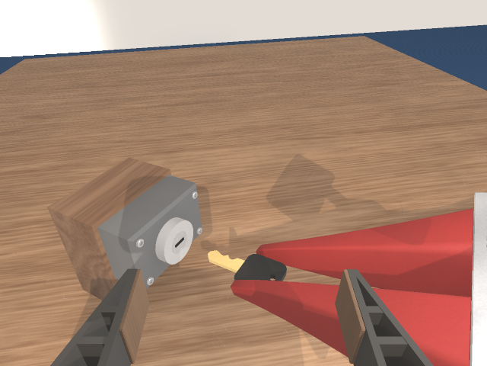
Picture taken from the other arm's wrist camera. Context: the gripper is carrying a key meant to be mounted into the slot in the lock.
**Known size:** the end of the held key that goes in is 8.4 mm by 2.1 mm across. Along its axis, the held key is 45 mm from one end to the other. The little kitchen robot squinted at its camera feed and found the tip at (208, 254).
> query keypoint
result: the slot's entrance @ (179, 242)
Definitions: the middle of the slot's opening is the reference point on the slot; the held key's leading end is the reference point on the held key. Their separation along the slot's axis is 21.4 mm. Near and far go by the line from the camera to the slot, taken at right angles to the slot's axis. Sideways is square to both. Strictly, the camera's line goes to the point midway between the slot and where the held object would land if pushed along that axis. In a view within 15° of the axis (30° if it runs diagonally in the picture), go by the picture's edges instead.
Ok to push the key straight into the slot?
Yes. It's lined up and straight, so slide it straight in.

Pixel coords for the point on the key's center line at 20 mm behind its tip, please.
(238, 266)

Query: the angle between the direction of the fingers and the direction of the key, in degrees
17

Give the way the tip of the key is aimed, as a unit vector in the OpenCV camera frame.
[-0.87, -0.24, 0.43]

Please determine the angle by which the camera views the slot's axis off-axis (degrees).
58

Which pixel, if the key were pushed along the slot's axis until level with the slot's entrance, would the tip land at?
(179, 242)

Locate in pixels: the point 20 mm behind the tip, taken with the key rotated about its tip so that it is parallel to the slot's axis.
(238, 266)
